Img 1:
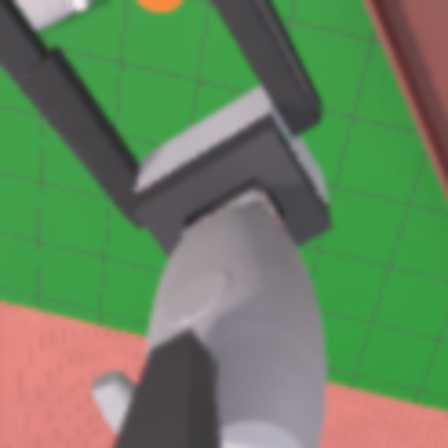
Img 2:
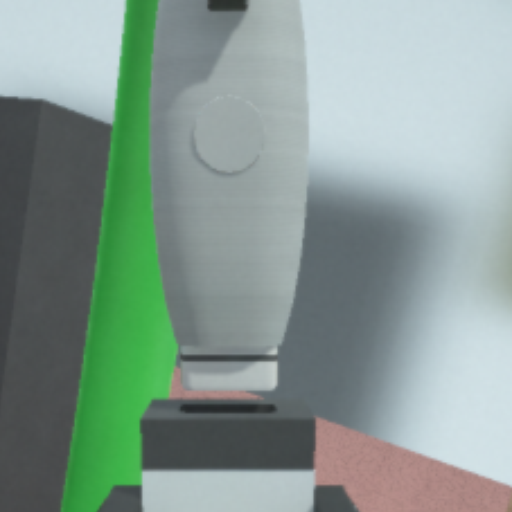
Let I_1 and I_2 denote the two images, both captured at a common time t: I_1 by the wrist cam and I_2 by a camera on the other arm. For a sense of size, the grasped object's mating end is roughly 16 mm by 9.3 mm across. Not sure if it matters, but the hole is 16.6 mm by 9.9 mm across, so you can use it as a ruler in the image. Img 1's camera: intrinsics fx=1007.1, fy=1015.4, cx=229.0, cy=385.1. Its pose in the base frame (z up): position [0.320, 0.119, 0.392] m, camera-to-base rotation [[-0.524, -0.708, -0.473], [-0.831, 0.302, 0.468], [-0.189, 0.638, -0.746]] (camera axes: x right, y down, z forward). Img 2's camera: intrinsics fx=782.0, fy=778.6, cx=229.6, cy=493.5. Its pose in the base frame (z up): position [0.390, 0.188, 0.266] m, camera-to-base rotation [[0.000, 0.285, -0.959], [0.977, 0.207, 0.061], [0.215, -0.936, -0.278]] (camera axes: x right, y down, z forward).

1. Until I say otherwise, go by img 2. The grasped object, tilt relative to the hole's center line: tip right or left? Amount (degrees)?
0°
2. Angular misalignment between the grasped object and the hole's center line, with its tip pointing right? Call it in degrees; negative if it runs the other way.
0
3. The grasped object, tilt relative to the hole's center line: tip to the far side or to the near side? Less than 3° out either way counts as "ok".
ok
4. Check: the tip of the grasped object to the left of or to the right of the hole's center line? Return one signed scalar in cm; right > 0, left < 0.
0.0
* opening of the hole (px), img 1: (233, 219)
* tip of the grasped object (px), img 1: (233, 229)
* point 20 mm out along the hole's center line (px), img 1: (234, 275)
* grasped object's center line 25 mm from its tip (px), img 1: (234, 303)
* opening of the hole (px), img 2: (228, 408)
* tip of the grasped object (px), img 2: (228, 387)
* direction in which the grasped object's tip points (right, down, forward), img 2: [0.00, 0.96, 0.27]
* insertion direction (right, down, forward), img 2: [0.00, 0.96, 0.27]
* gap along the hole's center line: 0.4 cm
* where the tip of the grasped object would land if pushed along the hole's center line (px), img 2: (228, 408)
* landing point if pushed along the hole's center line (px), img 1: (233, 220)
